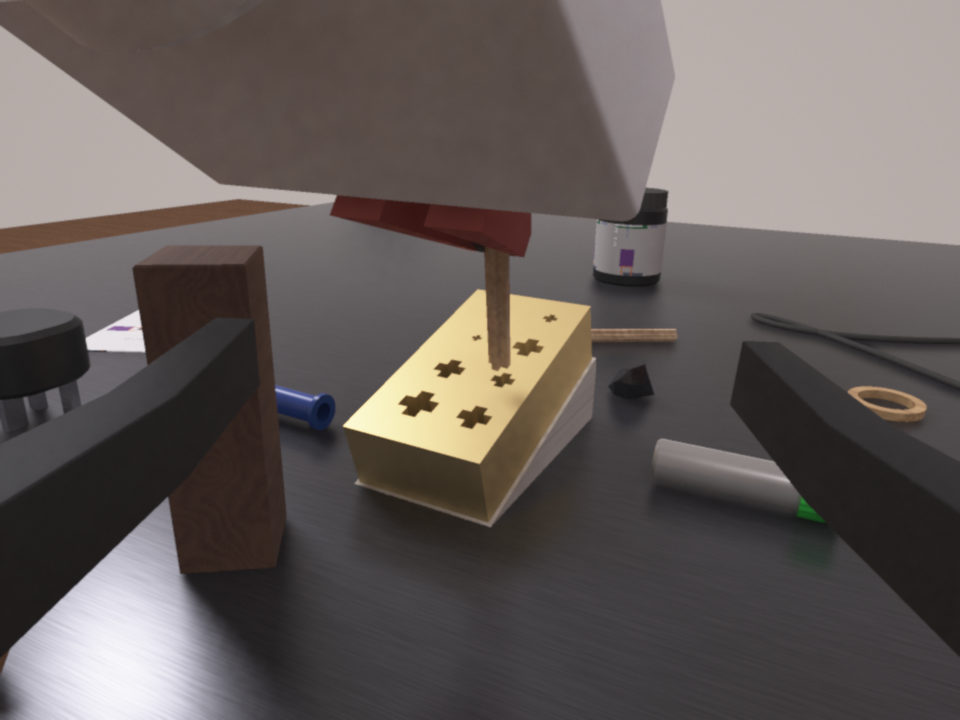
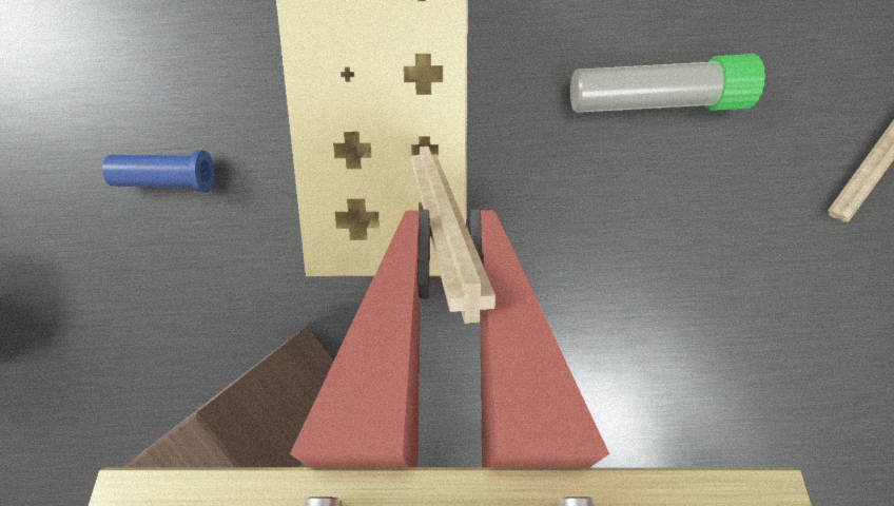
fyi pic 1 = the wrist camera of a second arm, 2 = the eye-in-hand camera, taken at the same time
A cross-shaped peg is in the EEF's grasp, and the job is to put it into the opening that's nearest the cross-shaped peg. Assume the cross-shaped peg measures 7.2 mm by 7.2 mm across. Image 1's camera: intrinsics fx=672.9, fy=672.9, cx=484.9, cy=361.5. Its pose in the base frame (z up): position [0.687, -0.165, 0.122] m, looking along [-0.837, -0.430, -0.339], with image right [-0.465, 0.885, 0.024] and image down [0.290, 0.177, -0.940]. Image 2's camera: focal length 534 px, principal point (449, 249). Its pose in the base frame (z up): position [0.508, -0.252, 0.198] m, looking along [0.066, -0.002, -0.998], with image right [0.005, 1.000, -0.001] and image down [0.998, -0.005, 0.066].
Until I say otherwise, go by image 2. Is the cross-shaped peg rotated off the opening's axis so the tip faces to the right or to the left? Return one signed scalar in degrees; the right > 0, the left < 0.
-8

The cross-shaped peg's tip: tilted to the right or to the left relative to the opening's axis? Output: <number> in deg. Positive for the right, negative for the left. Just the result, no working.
-8

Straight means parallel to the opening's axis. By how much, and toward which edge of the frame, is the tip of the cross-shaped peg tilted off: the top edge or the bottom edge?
6° toward the top edge

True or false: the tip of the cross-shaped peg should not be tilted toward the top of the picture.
True

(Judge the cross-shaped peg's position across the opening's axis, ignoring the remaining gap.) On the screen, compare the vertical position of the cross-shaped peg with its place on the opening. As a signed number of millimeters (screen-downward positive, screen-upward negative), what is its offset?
+1 mm

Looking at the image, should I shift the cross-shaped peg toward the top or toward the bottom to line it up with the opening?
Shift it toward the top of the image.
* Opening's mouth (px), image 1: (502, 379)
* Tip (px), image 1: (499, 363)
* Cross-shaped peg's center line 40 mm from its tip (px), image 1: (497, 268)
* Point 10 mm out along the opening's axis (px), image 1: (500, 356)
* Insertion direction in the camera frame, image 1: [0.11, 0.82, 0.56]
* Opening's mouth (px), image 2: (424, 150)
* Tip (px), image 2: (424, 159)
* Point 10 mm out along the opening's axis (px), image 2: (423, 156)
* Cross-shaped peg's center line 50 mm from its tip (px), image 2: (448, 231)
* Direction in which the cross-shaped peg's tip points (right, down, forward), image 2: [-0.14, -0.44, 0.89]
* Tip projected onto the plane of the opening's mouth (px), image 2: (425, 154)
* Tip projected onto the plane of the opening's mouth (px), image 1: (501, 381)
